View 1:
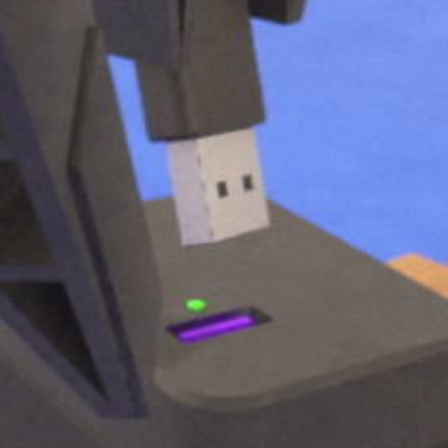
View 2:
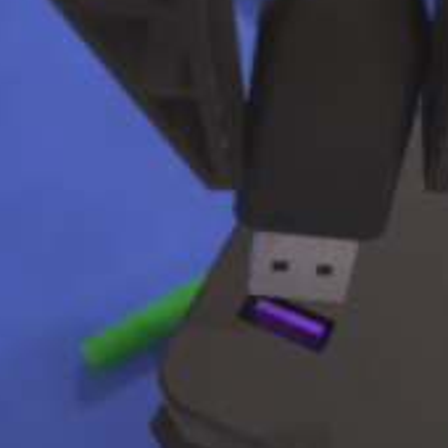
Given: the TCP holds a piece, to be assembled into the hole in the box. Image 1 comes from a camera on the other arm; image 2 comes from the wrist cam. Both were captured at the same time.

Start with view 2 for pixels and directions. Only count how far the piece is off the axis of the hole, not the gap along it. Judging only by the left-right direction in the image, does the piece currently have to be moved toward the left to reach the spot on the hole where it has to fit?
Yes
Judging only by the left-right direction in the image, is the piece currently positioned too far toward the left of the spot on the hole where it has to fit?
No
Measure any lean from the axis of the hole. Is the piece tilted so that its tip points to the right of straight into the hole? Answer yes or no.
no
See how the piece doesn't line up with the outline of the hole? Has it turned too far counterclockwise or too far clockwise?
counterclockwise
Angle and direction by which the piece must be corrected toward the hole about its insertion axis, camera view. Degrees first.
24° clockwise
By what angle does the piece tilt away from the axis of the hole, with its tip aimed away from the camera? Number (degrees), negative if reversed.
-18
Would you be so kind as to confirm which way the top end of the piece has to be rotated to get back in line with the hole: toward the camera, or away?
Toward
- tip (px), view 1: (227, 236)
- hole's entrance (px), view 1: (219, 323)
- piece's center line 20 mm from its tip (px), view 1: (197, 62)
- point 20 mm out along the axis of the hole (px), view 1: (222, 162)
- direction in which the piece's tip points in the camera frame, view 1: [0.15, 0.97, 0.19]
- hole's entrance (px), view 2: (286, 319)
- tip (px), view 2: (296, 286)
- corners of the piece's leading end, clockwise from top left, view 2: (248, 268), (343, 277), (344, 304), (247, 295)
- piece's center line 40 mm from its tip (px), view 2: (349, 13)
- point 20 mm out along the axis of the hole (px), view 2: (282, 253)
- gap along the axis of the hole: 10.6 mm
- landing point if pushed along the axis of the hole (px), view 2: (297, 319)
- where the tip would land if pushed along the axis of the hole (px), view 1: (225, 319)
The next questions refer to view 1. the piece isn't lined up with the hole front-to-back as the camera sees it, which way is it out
back, away from the camera
